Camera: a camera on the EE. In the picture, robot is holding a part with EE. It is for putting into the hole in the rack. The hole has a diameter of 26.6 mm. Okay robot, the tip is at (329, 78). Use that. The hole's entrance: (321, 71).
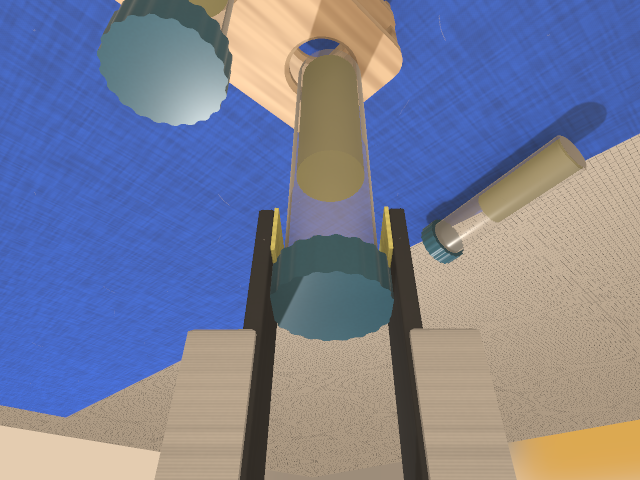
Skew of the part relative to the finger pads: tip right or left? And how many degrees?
0°
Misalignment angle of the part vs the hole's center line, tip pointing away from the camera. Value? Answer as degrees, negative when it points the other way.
+4
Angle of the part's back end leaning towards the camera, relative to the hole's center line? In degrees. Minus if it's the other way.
+4
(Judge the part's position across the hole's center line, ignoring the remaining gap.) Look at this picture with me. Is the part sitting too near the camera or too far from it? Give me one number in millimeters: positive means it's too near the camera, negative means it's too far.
-2 mm
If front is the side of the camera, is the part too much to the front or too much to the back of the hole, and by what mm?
Too much to the back, 2 mm.
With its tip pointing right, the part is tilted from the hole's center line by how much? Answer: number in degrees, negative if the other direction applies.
+1
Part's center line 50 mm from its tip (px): (330, 154)
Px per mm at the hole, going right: 2.4
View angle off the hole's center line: 33°
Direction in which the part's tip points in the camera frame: [0.01, -0.76, 0.66]
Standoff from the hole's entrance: 1 mm
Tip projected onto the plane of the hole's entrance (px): (329, 76)
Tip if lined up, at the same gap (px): (321, 73)
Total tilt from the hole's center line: 5°
